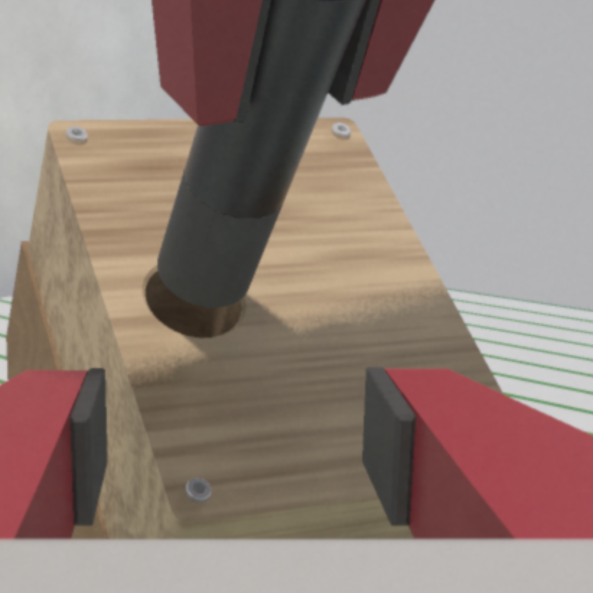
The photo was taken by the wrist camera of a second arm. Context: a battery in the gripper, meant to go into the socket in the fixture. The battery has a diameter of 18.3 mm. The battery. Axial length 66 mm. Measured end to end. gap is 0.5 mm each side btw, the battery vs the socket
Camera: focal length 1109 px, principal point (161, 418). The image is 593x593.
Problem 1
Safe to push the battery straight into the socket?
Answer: Yes. It's lined up and straight, so slide it straight in.
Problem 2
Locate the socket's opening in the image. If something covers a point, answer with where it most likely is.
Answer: (194, 297)
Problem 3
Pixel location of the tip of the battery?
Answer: (203, 272)
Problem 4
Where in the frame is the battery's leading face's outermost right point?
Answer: (248, 288)
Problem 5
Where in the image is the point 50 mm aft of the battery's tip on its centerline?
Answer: (281, 49)
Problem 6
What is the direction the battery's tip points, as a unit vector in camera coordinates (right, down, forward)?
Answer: [-0.21, 0.59, 0.78]
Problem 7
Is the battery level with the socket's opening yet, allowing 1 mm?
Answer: No
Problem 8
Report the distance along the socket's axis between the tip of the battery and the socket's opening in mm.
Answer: 7.1 mm
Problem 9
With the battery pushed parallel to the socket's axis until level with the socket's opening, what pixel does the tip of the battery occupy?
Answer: (194, 297)
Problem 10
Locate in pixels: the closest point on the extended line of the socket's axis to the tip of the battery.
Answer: (203, 272)
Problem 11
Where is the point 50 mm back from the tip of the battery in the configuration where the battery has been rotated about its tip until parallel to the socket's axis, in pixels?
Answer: (281, 49)
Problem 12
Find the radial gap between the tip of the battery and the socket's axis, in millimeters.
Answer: 0.1 mm
